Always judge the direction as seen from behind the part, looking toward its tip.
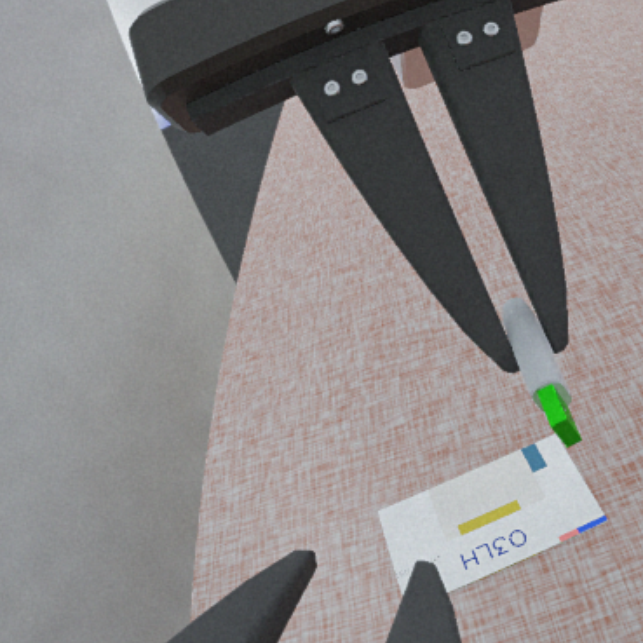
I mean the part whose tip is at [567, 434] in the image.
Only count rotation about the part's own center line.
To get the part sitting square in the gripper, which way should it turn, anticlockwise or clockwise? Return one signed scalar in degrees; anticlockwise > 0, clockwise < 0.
13
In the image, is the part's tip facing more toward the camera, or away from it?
toward
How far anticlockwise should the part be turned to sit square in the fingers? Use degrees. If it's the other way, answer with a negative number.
13
